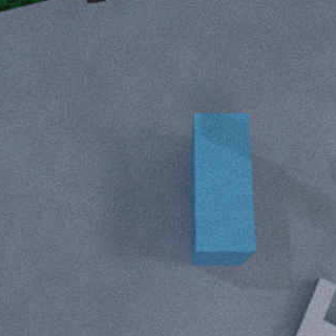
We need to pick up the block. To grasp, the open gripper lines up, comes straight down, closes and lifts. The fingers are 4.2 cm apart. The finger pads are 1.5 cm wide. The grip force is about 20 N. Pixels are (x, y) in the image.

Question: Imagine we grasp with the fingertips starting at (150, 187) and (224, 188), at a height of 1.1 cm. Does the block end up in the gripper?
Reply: No
